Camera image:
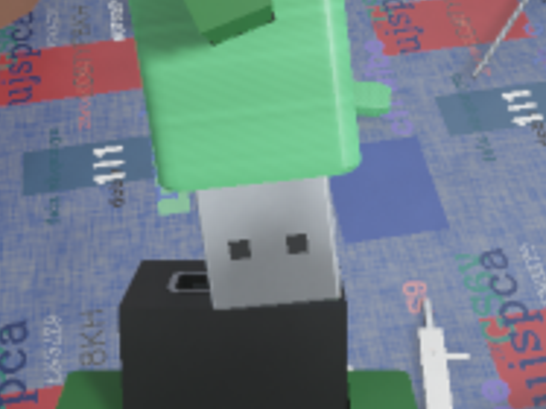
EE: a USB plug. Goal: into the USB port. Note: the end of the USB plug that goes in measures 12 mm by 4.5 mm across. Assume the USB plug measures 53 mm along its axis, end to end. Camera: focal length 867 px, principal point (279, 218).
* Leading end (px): (278, 297)
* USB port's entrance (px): (236, 282)
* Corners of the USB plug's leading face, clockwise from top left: (219, 294), (341, 283), (341, 299), (212, 311)
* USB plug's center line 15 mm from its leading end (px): (257, 141)
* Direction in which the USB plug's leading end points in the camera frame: [0.12, 0.96, 0.25]
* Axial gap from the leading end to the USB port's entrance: 2 mm
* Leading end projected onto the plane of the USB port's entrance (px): (278, 315)
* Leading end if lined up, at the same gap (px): (236, 265)

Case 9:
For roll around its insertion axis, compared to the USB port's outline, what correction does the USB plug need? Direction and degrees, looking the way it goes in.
Counterclockwise 4°

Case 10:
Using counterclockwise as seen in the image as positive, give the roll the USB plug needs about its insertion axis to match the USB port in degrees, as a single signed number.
4

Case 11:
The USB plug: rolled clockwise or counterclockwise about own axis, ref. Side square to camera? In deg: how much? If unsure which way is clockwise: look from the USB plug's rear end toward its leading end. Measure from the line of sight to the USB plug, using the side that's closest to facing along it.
7° clockwise

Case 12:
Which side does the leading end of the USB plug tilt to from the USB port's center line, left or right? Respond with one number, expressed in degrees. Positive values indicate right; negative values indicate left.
7

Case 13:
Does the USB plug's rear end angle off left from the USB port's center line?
Yes

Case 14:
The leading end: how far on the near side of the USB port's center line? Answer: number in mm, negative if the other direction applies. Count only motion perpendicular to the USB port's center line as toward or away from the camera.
10

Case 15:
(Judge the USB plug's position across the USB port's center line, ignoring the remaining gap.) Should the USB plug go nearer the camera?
No
